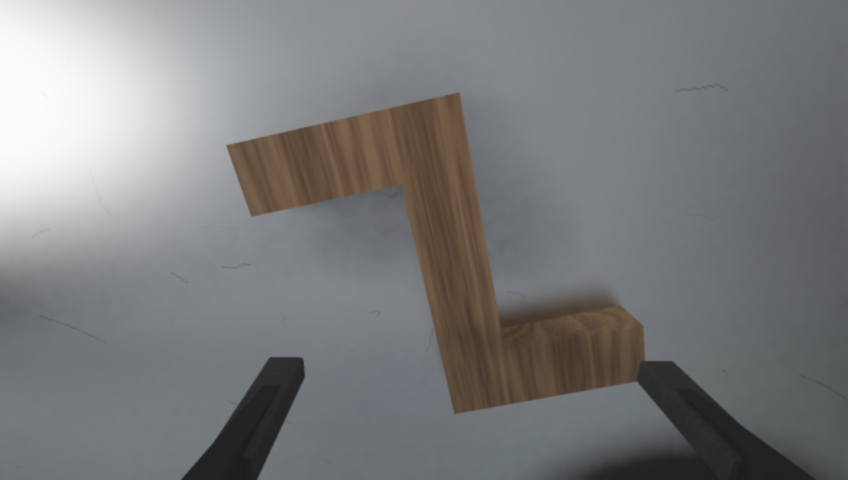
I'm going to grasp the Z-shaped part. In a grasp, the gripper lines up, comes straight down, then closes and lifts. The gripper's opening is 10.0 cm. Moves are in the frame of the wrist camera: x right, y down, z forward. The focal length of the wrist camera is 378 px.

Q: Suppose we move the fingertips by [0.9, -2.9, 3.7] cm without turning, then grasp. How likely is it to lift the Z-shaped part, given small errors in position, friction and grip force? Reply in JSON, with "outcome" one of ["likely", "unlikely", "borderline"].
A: {"outcome": "likely"}

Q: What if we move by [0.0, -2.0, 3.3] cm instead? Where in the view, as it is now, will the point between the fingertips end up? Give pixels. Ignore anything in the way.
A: [461, 289]
